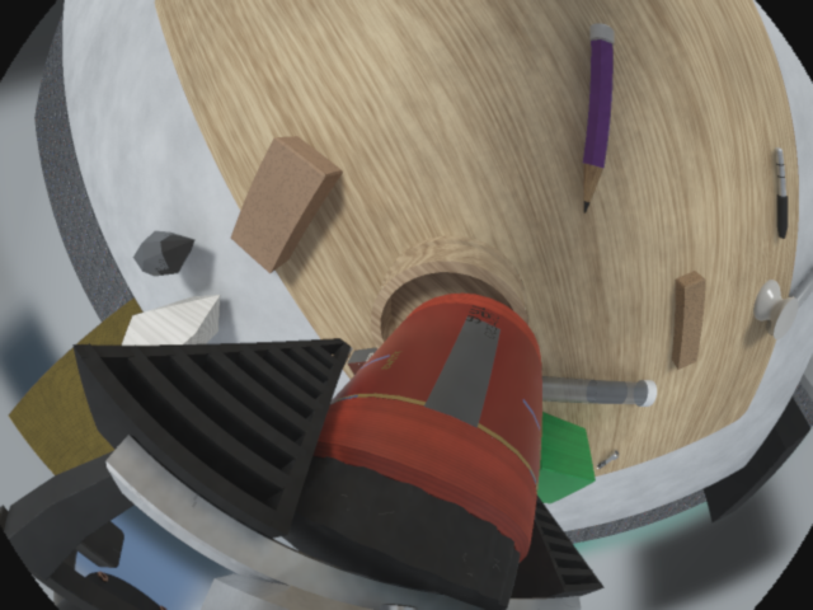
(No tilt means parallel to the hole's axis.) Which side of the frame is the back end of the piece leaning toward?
Left
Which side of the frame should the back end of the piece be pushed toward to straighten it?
Right
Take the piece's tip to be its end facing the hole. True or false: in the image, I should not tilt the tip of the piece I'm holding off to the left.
False
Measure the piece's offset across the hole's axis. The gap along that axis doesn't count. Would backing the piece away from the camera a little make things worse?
Yes
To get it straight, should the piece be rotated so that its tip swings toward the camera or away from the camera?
Toward the camera
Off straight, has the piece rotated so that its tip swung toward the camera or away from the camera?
Away from the camera
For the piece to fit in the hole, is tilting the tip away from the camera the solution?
No
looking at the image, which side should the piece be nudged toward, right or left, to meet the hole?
left
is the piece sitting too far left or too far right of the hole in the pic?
too far right
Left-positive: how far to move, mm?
9.3 mm
